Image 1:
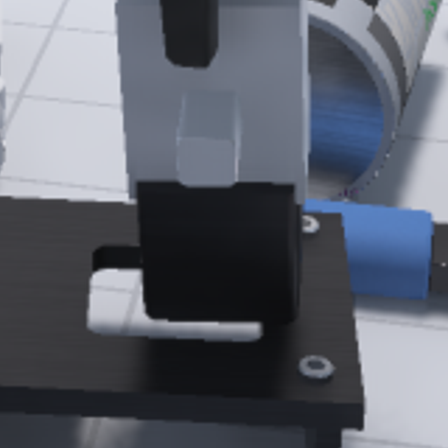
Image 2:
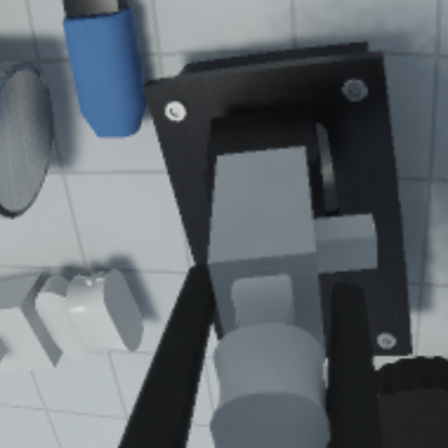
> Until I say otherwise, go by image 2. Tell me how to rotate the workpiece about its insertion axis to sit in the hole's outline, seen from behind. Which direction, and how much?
Counterclockwise, 5 degrees
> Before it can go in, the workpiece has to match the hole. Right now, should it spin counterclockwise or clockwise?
counterclockwise
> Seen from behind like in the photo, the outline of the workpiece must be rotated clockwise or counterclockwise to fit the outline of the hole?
counterclockwise
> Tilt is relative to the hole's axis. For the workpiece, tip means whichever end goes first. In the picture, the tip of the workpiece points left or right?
left
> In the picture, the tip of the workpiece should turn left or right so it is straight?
right
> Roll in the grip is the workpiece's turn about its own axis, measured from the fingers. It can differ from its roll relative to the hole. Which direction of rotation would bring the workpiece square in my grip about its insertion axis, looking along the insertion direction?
Clockwise
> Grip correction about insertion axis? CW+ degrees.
+12°
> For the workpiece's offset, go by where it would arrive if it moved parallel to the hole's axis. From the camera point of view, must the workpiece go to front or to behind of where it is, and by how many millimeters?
To behind, 5 mm
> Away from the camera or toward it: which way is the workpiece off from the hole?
toward
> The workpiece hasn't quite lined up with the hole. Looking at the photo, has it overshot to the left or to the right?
It has overshot to the left.
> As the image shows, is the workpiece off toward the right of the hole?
No
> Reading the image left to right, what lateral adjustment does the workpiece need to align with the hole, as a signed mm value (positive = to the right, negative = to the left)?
+3 mm
